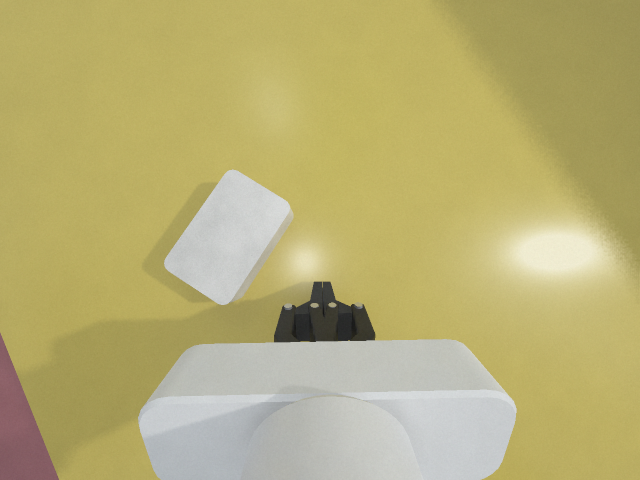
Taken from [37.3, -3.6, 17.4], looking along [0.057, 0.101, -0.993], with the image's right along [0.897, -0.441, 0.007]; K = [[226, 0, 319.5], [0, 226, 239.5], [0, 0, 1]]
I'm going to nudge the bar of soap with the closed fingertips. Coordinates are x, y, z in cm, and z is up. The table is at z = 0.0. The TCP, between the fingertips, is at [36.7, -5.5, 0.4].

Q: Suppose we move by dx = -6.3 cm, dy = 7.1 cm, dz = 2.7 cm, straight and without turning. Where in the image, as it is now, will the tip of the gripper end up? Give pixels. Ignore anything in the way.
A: [183, 240]

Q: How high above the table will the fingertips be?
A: 3.1 cm

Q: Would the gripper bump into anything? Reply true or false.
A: true

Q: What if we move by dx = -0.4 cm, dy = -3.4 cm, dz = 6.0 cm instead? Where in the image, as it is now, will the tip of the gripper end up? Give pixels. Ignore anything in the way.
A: [348, 380]
